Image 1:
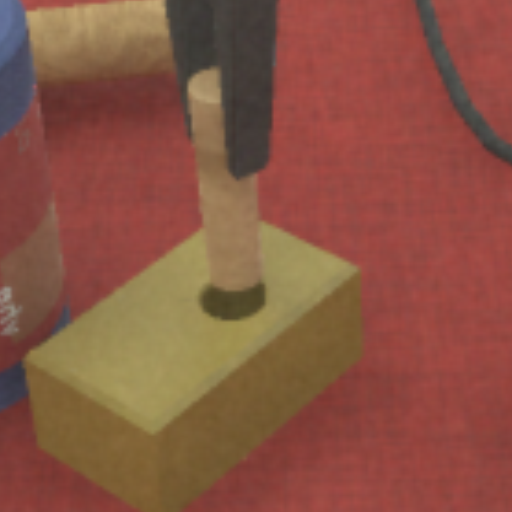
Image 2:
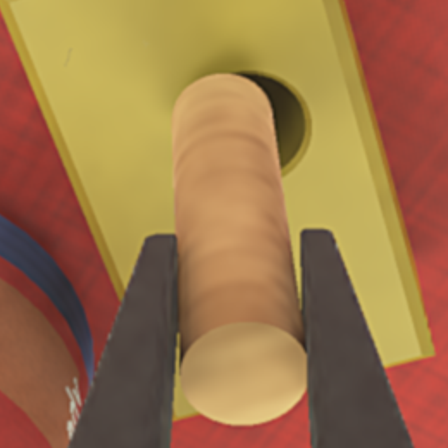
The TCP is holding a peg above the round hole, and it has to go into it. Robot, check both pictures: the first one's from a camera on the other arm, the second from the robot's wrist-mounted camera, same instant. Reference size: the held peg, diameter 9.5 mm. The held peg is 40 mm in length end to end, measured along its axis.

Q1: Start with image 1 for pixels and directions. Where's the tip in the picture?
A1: [236, 272]
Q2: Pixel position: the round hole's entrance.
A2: [233, 297]
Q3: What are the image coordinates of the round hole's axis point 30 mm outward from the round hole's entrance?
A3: [222, 153]
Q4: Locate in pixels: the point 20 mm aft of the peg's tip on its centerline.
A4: [227, 182]
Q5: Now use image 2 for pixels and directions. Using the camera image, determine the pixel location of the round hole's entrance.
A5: [247, 130]
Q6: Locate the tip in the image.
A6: [221, 120]
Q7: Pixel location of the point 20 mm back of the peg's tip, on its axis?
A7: [231, 231]
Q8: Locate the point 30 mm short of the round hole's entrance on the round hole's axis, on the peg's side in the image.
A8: [255, 294]
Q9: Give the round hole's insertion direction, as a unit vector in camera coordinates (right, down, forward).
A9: [0.06, -0.59, 0.81]
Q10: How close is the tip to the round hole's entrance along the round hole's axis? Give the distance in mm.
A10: 3 mm
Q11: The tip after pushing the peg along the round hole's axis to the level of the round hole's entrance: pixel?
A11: [221, 108]
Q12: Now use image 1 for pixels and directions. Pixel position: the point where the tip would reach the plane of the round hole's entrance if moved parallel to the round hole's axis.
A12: [237, 284]
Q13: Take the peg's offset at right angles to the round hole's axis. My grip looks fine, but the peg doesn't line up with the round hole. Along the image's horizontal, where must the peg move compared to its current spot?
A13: To the left of it.
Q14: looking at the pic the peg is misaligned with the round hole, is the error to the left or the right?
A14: to the right
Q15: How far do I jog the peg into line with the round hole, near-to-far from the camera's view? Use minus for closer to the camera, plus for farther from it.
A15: -3 mm
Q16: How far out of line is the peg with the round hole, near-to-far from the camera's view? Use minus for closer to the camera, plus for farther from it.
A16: +3 mm
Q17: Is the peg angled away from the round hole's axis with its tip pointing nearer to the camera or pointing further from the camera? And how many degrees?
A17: 3° further
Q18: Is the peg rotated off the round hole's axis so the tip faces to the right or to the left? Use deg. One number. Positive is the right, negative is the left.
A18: 1
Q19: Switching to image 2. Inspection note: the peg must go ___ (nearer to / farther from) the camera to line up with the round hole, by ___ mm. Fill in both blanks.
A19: Farther from, 2 mm
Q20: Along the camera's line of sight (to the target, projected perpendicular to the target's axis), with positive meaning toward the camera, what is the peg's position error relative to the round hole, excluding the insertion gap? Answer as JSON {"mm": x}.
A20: {"mm": 2}
